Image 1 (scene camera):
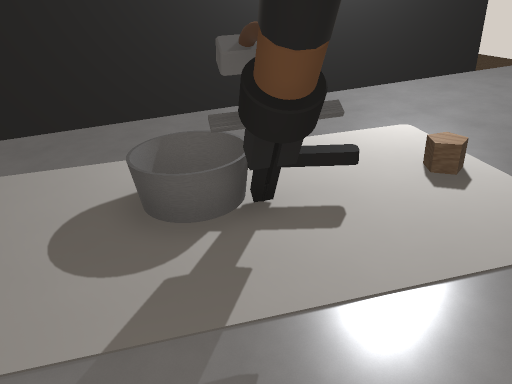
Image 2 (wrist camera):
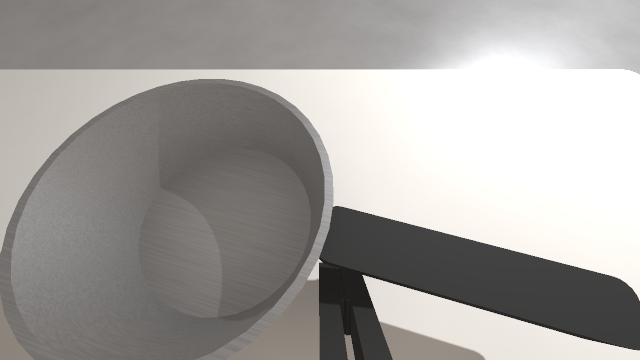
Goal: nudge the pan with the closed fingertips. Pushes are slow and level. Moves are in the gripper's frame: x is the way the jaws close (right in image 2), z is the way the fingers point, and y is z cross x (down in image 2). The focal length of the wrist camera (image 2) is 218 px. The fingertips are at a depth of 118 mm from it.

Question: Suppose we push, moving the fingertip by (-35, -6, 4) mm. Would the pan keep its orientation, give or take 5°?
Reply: No.

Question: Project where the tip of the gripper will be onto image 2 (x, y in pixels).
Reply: (273, 261)

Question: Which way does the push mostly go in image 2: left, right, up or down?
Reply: left

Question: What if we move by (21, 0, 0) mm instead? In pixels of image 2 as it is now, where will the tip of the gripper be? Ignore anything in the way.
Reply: (376, 273)
